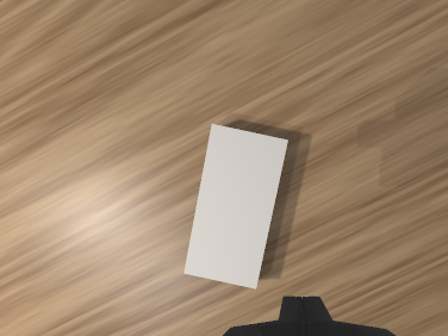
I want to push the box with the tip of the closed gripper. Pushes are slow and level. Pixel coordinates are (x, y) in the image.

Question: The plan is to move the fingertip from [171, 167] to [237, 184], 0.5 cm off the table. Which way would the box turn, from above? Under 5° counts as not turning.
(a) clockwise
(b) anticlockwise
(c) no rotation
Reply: a
